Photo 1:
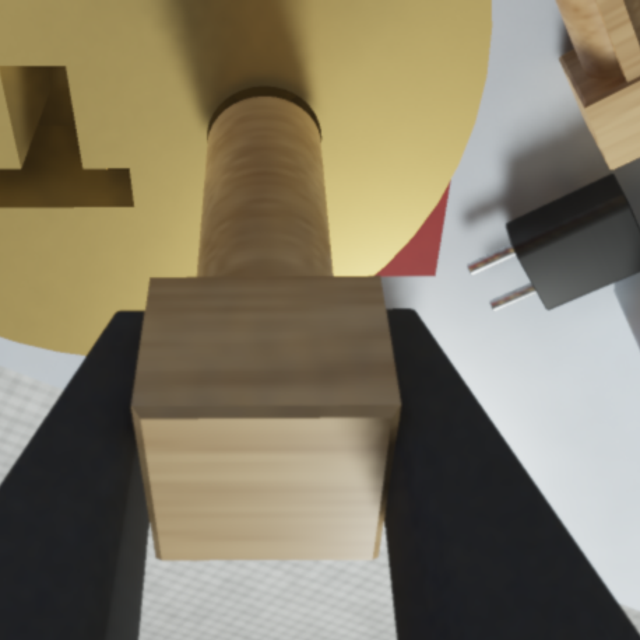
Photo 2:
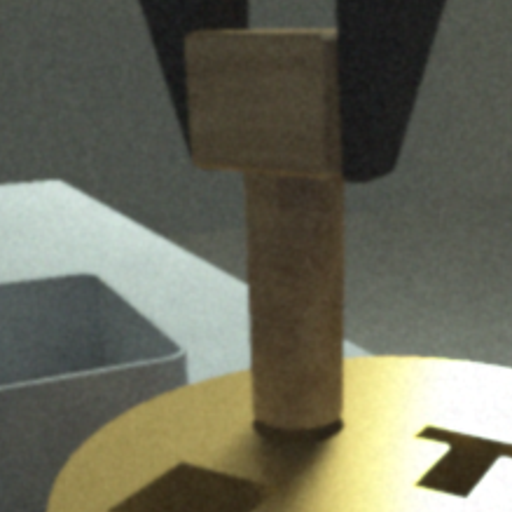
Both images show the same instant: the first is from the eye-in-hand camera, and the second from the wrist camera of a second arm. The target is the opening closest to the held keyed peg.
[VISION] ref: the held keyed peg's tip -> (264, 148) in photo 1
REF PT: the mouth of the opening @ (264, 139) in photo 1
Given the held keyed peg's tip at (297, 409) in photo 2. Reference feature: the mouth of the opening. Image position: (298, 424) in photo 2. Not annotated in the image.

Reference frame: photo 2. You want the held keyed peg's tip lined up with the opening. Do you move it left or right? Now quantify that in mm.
Right, 0.1 mm
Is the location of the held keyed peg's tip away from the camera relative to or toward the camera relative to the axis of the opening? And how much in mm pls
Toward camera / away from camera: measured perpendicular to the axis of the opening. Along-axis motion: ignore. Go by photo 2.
Toward, 0.2 mm
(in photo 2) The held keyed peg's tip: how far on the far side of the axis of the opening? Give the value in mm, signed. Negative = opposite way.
-0.2
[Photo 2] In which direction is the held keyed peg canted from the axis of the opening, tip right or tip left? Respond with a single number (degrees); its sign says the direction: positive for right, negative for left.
0
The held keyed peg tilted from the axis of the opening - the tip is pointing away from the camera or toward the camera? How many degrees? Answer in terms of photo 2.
0 degrees
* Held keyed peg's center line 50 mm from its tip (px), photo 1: (265, 335)
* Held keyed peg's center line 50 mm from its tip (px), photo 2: (294, 183)
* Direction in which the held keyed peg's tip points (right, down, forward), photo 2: [0.01, 0.90, 0.44]
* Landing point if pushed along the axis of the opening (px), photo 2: (297, 424)
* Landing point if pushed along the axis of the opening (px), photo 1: (264, 138)
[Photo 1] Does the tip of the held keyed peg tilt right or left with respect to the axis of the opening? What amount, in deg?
0 degrees
